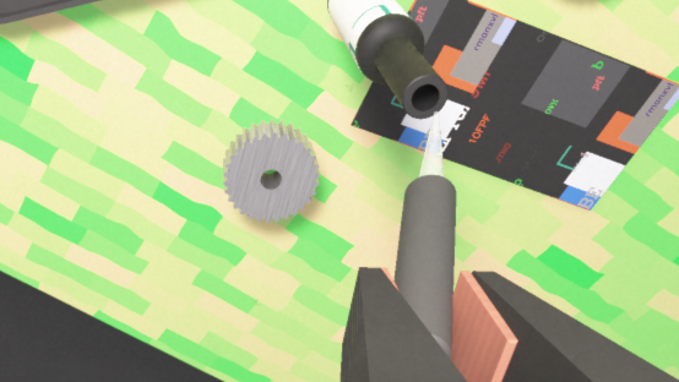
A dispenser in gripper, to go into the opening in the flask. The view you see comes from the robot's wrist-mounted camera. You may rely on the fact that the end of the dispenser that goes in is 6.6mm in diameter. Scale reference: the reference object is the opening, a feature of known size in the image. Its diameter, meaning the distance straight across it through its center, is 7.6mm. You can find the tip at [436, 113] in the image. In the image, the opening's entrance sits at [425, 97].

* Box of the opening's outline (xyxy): [411, 84, 439, 111]
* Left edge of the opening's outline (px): [411, 97]
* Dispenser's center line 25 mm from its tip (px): [432, 160]
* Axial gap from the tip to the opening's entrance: 5 mm
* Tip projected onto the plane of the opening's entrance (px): [432, 107]
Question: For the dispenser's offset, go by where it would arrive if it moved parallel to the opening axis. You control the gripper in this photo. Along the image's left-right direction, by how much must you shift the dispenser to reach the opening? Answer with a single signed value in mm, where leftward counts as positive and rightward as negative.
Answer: +2 mm
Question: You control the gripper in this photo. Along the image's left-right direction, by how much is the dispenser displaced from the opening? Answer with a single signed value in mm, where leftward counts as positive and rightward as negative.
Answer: -2 mm
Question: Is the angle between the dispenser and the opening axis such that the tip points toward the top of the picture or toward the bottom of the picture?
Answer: Up
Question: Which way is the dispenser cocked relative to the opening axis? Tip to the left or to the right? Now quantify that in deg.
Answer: 14.0° right
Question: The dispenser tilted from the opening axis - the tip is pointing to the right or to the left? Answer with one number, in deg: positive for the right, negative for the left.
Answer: 14.0
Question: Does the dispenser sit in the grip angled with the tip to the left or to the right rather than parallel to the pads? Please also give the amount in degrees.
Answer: 16.5° right
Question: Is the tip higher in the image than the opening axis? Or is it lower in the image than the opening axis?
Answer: Lower
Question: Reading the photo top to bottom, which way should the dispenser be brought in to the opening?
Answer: Toward the top
